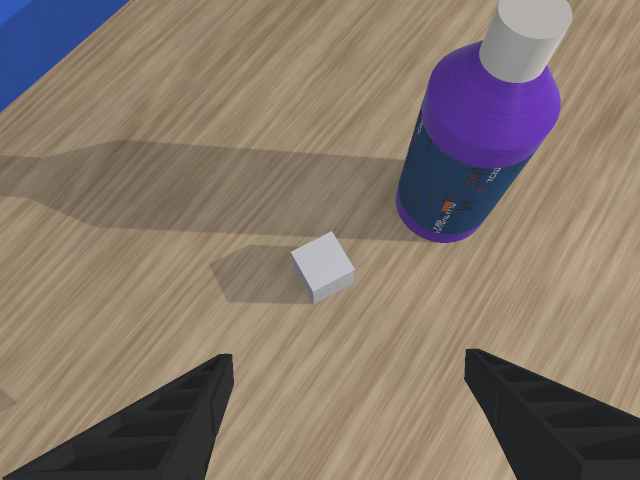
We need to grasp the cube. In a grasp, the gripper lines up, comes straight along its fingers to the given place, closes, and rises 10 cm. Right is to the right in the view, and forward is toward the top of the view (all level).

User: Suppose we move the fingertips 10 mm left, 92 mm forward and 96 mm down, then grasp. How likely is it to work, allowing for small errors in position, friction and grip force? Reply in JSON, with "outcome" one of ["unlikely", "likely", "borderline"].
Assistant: {"outcome": "borderline"}
